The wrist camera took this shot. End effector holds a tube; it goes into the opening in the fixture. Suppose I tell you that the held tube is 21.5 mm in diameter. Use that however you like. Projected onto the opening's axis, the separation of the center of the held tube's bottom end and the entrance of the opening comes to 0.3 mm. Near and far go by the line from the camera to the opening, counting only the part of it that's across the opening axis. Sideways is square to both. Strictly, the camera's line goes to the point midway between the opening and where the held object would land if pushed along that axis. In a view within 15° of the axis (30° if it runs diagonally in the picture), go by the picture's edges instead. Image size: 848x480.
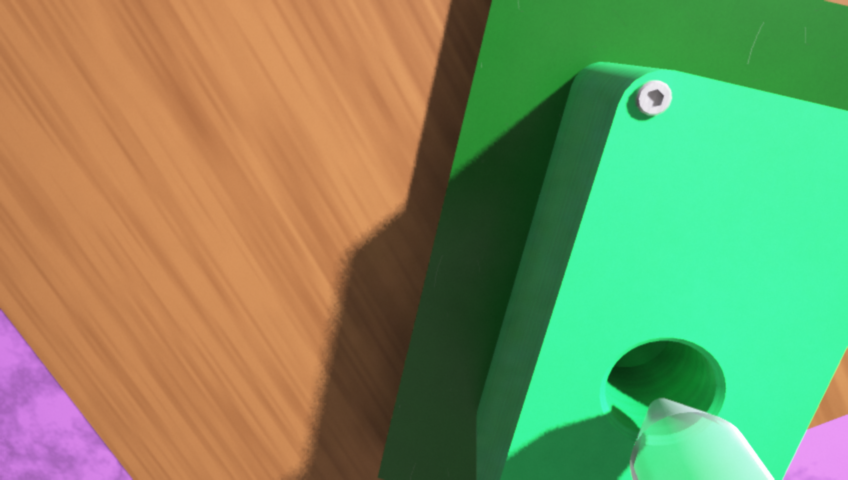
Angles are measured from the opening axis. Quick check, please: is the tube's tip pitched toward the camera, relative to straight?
No
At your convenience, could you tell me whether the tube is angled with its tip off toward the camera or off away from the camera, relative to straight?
Away
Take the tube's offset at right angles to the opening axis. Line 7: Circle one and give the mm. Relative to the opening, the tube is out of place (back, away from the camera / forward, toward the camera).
Back, away from the camera, 3 mm
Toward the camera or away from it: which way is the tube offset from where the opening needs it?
Away
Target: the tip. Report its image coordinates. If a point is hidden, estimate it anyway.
[661, 409]
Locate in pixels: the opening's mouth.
[662, 392]
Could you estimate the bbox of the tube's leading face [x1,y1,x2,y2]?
[648, 398, 674, 420]
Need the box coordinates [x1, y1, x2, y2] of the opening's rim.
[606, 344, 718, 439]
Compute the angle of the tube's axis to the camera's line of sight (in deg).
33
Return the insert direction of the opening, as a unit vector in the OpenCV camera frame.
[0.08, -0.30, 0.95]
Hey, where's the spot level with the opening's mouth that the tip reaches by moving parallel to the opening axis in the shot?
[660, 408]
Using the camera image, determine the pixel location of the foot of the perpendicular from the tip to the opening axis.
[662, 393]
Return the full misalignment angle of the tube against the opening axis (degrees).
3
